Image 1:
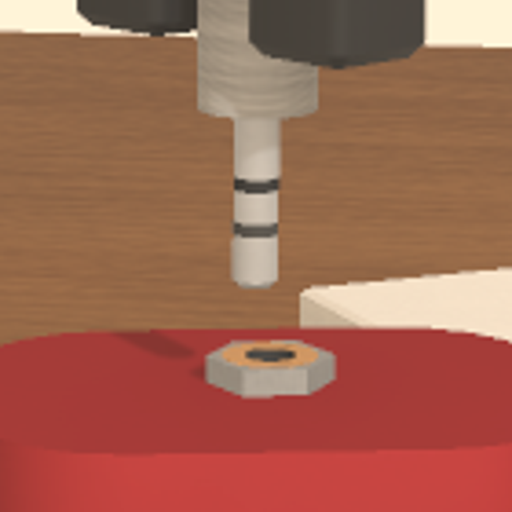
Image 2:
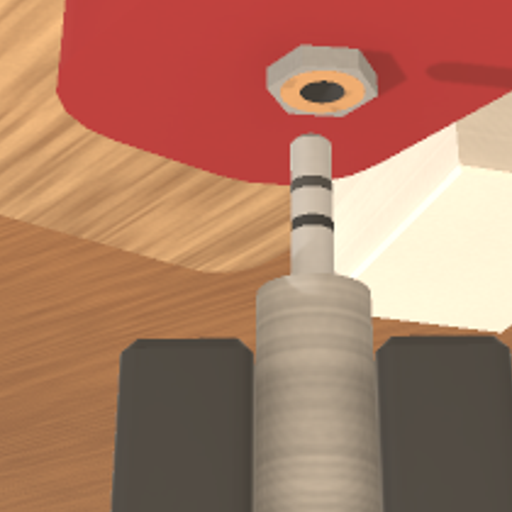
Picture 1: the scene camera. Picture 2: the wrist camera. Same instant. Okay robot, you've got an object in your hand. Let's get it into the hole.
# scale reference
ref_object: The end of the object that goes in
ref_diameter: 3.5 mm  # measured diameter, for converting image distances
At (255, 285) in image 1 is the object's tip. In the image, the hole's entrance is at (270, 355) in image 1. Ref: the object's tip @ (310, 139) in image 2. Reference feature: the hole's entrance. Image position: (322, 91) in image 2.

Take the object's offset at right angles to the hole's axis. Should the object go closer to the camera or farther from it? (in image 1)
Farther
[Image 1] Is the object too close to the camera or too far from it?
Too close
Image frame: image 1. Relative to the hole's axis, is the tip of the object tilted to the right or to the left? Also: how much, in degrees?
0°
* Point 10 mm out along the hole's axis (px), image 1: (271, 232)
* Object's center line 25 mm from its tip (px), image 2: (316, 433)
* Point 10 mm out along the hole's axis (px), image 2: (325, 192)
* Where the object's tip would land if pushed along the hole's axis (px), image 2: (309, 76)
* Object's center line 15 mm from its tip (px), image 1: (257, 95)
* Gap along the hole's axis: 6.4 mm
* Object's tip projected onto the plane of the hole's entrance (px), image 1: (254, 364)
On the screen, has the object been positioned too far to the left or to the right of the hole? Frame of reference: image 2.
It has been positioned too far to the left.
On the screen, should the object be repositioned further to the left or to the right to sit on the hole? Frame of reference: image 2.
It should be repositioned further to the right.
